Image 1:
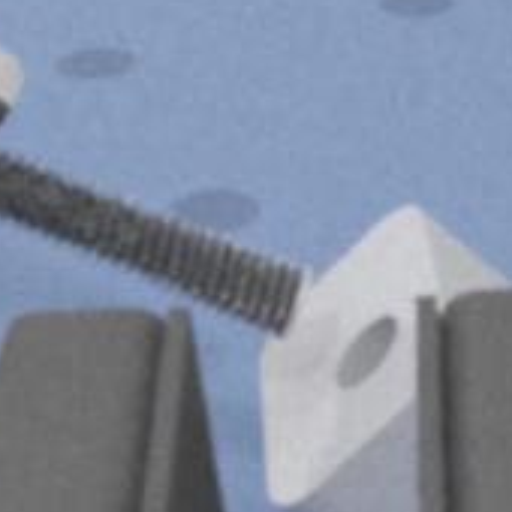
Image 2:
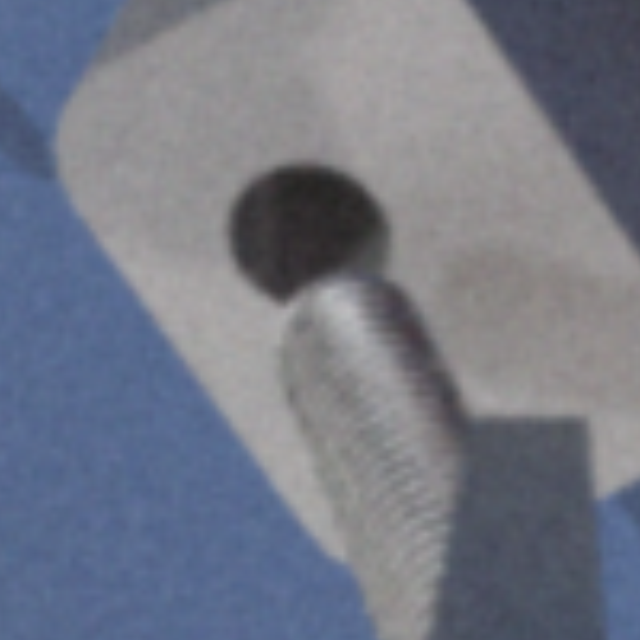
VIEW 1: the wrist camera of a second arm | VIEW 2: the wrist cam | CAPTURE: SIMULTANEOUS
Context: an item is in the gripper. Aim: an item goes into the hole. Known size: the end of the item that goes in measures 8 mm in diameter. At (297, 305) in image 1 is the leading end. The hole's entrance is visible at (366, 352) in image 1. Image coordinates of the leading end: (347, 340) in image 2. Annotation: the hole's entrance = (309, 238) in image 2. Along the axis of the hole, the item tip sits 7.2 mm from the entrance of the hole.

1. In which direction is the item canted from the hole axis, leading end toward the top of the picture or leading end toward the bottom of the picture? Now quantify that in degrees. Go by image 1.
15 deg up
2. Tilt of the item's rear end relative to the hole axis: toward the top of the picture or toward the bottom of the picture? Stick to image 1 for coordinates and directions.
down
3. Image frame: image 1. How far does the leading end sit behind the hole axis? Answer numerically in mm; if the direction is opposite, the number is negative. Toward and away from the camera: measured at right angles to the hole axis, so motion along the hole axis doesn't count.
3.6
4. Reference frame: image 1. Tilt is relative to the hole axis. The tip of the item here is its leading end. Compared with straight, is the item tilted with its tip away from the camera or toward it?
It's tilted with its tip toward the camera.
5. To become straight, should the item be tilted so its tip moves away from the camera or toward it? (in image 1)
It should be tilted so its tip moves away from the camera.
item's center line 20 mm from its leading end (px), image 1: (106, 227)
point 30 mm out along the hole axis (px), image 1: (130, 168)
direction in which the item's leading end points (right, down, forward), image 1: [0.92, 0.38, 0.13]
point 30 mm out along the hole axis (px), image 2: (182, 562)
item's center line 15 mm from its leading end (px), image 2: (410, 480)
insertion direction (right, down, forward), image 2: [0.11, -0.31, 0.94]
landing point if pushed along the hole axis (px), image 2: (372, 270)
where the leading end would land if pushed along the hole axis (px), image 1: (350, 347)
